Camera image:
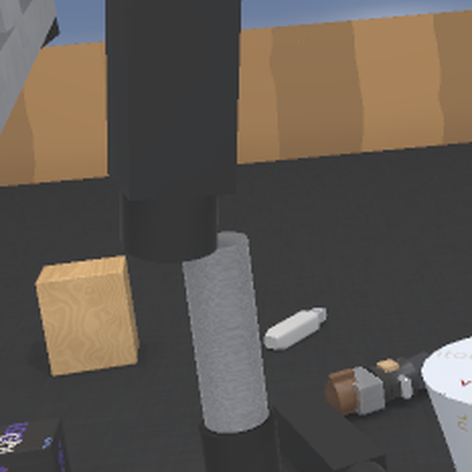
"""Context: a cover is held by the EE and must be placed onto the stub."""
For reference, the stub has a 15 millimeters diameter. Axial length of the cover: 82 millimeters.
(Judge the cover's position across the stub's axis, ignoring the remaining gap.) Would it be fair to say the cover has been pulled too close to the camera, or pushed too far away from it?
pulled
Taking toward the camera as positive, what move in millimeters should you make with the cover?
-6.9 mm
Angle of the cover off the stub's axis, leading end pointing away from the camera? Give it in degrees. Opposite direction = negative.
6
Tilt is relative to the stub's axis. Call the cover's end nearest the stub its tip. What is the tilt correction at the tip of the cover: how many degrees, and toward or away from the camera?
6° toward the camera
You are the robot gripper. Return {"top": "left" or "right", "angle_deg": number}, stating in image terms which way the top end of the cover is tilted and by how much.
{"top": "right", "angle_deg": 8}
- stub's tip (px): (213, 240)
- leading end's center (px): (169, 246)
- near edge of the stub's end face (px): (215, 249)
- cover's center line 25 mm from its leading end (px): (170, 131)
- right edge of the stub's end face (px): (247, 236)
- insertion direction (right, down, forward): [0.08, 0.97, 0.25]
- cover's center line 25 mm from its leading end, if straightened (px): (153, 130)
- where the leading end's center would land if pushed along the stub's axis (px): (171, 254)
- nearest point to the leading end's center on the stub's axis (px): (212, 233)
